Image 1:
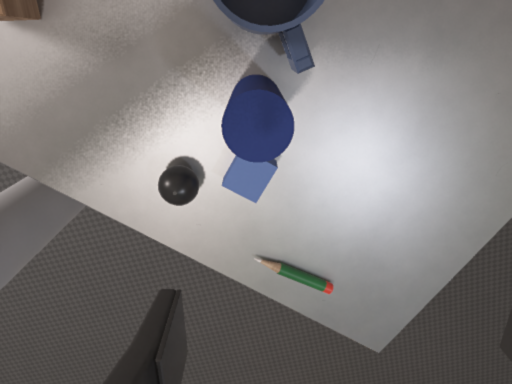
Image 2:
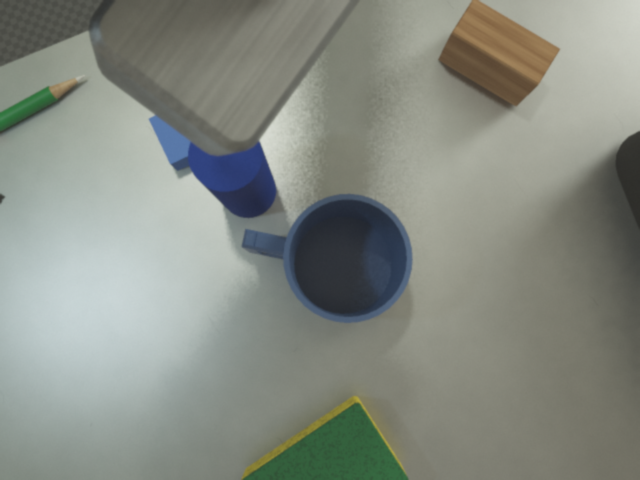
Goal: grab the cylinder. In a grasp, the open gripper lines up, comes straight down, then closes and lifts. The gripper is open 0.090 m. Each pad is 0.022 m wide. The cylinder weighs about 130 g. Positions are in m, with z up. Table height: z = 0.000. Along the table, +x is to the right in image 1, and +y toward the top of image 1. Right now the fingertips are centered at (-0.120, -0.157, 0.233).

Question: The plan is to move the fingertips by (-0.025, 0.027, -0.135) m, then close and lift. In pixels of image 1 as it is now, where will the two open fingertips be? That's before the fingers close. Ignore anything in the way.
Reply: (178, 124) and (330, 122)

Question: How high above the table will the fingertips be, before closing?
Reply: 0.098 m

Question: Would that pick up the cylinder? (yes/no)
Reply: yes

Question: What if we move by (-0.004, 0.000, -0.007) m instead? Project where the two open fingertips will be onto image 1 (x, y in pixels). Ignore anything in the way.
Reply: (174, 304) and (478, 300)

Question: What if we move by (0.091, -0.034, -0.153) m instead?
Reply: (355, 204) and (483, 203)
